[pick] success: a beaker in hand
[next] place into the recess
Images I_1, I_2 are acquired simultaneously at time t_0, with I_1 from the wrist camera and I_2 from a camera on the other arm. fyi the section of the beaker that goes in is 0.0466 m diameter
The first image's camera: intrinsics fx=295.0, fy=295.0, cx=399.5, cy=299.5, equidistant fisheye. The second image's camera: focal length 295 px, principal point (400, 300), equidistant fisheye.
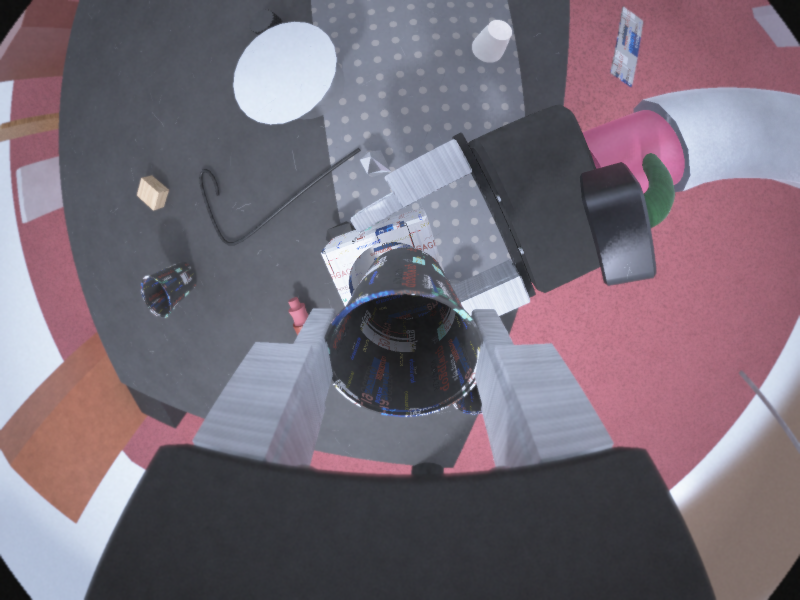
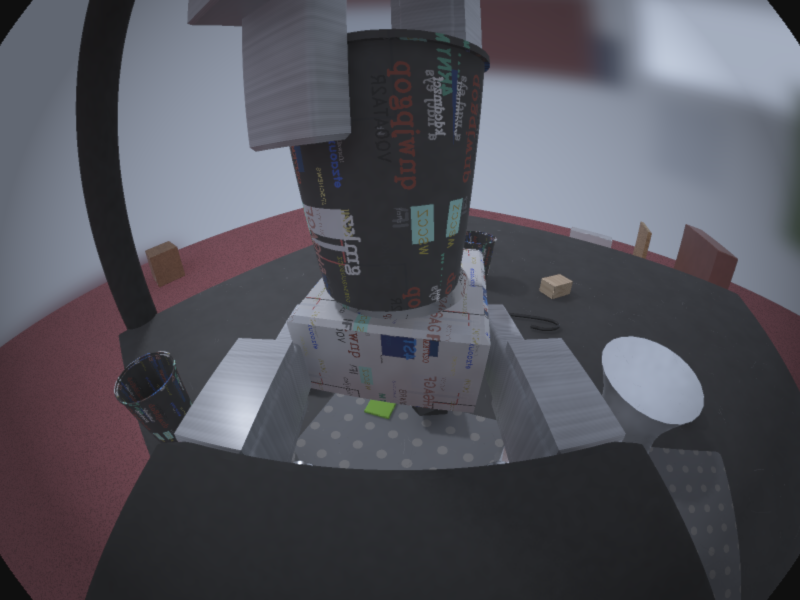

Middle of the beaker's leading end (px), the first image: (405, 285)
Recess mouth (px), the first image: (392, 285)
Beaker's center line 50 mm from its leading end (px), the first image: (404, 335)
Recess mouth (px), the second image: (398, 276)
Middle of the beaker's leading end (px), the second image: (391, 274)
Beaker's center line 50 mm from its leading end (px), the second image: (383, 125)
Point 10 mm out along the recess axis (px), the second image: (397, 252)
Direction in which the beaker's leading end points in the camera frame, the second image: [0.04, 0.85, 0.52]
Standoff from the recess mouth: 5 mm
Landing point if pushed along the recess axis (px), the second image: (391, 287)
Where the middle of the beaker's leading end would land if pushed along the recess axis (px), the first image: (405, 282)
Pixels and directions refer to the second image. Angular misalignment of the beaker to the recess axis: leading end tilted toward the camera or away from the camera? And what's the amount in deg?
Toward, 2°
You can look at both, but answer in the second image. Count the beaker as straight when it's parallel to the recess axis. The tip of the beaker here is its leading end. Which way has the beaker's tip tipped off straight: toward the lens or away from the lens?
Toward the lens, by 2°.
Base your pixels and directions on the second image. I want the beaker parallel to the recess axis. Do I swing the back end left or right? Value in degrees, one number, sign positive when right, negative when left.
1
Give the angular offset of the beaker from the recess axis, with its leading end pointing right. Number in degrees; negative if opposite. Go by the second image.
1
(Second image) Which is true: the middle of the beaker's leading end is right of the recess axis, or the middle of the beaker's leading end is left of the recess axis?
Left
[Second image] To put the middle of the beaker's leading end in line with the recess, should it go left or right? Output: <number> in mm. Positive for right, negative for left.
3
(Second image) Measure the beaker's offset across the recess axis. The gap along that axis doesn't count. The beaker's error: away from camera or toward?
Toward the camera.
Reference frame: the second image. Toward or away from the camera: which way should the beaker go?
Away from the camera
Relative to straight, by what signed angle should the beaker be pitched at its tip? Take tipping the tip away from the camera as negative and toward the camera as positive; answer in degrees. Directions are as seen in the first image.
-2°
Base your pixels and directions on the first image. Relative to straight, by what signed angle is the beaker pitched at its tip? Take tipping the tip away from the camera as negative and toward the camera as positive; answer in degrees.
+2°
